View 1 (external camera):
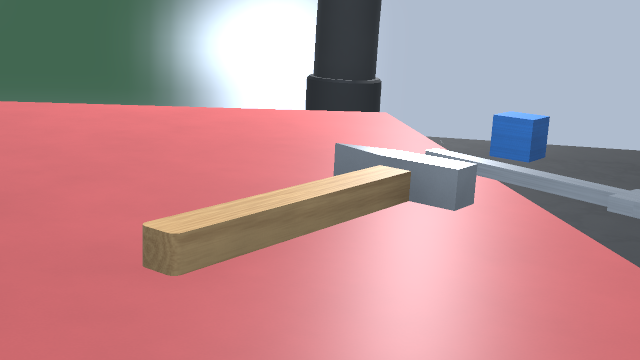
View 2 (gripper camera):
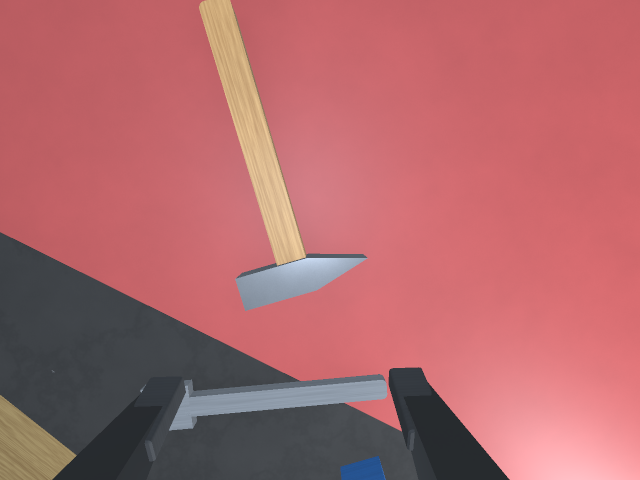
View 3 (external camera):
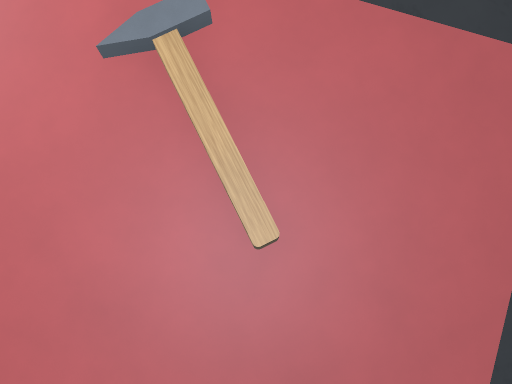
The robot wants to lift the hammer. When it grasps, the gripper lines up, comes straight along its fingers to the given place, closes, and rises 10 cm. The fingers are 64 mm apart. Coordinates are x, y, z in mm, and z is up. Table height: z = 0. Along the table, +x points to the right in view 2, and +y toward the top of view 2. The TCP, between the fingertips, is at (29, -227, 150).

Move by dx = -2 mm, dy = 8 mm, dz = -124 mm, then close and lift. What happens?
The fingers miss it, and close on air.

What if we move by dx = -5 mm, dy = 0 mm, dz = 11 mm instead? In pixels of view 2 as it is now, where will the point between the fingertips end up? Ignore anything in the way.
(267, 399)

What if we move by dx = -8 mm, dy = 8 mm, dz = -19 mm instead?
(269, 334)
